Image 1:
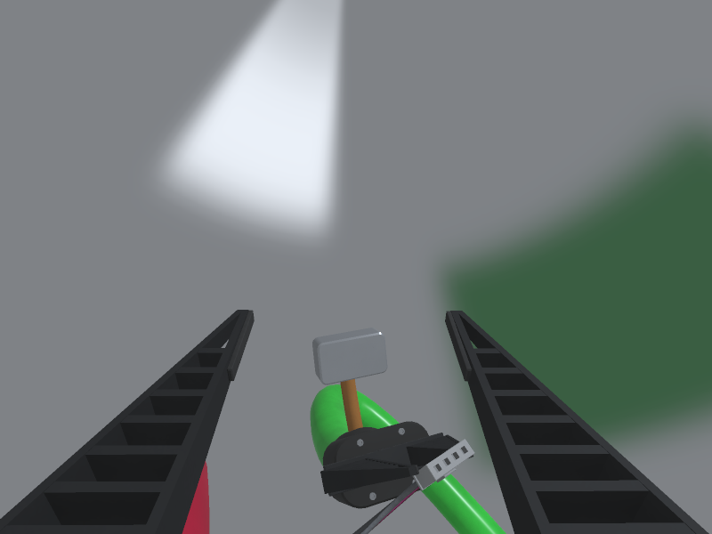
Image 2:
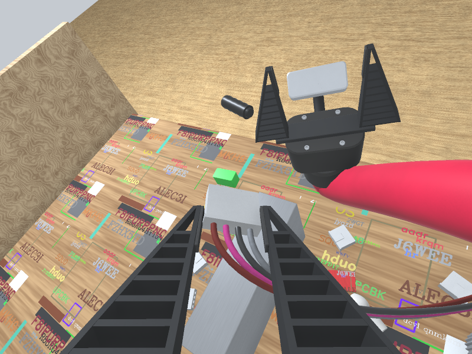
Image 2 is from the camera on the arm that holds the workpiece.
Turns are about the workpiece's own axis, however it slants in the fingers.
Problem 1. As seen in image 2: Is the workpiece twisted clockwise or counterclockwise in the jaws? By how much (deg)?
Clockwise, 14.1°
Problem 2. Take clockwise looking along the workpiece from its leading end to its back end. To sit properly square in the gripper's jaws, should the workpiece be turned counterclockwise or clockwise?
Clockwise
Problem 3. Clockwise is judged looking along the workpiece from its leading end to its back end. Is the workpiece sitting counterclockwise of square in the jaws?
Yes
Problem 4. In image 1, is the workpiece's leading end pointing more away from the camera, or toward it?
Toward
